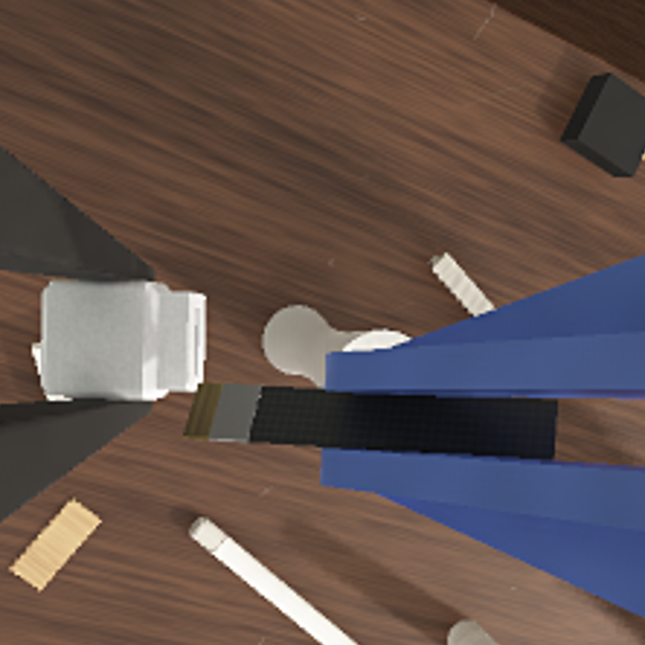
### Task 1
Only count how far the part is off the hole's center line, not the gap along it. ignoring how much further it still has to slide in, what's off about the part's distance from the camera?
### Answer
it's too close

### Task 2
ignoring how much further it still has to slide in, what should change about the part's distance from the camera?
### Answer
make it farther

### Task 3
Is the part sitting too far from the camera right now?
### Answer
No

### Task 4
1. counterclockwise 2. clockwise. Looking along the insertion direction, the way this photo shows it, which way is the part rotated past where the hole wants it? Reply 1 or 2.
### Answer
2

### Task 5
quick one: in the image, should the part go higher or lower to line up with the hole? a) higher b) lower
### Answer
a

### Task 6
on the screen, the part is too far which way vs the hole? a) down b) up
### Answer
a

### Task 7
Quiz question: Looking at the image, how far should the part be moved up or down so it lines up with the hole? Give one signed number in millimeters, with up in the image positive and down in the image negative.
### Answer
+10 mm

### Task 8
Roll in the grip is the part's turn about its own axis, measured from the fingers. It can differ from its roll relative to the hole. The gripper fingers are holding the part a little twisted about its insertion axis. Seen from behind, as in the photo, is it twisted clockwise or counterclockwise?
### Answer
Clockwise

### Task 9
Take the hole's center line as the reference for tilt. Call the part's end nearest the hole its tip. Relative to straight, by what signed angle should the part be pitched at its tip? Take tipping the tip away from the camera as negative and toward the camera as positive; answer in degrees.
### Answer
+6°

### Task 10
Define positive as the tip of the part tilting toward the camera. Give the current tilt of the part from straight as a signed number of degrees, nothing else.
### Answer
-6

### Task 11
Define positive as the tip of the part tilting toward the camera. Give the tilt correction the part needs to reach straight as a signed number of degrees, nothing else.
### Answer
6
